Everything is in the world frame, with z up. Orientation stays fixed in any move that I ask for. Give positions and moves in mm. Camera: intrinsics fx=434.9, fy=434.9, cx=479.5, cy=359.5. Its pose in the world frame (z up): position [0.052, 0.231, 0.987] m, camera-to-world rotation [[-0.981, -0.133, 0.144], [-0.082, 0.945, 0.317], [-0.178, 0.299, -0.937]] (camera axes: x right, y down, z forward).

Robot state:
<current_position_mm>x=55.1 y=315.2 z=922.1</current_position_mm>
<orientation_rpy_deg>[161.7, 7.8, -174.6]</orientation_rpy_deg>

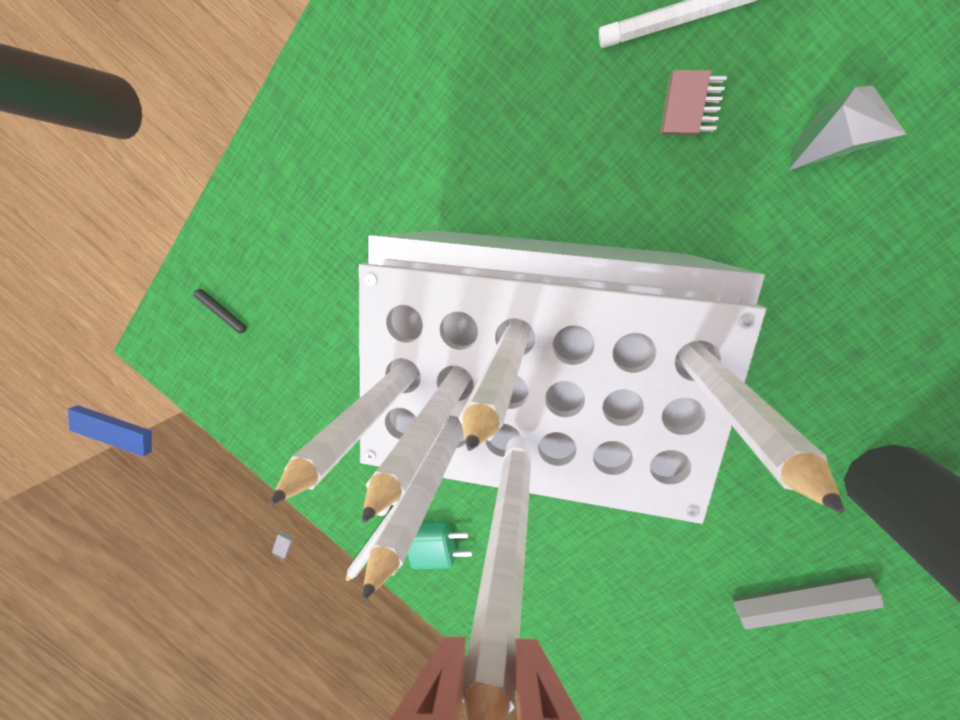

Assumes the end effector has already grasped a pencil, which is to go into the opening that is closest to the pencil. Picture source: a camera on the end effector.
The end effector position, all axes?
x=55.1 y=315.2 z=922.1

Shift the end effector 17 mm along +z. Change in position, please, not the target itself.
x=0.0 y=0.0 z=17.0
